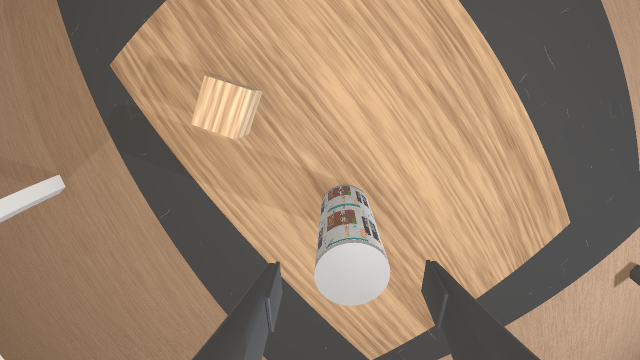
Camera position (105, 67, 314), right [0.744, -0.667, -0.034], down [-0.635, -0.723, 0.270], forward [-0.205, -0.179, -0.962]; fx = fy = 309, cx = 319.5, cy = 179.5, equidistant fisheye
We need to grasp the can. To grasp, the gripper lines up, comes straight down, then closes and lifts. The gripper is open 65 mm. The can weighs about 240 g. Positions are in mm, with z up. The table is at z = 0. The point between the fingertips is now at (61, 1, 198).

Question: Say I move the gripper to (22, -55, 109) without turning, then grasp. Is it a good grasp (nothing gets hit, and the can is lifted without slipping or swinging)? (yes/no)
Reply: no

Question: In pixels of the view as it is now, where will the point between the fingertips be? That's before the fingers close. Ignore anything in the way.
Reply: (352, 287)

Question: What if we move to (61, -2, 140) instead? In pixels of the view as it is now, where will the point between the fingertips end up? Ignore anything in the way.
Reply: (350, 229)

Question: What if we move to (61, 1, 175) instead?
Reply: (350, 253)

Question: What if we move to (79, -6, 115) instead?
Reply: (371, 202)

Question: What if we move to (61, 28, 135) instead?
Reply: (318, 192)
